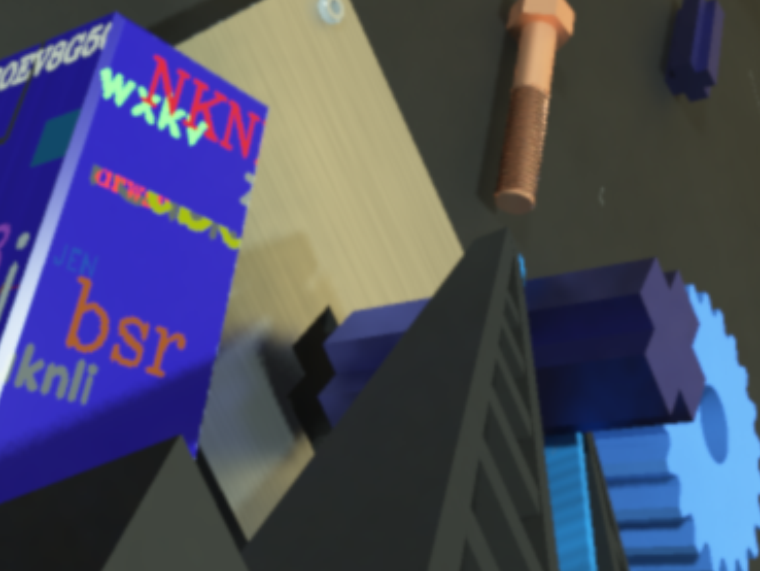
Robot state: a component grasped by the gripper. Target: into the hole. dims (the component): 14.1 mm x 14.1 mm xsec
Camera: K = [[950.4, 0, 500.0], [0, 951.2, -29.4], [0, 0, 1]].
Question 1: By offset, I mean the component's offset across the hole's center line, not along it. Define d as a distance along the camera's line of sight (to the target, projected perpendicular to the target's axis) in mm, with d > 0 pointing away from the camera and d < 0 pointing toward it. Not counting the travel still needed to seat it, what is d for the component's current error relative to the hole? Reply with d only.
-3.1

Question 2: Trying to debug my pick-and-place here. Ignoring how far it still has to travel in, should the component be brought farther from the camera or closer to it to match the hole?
Farther
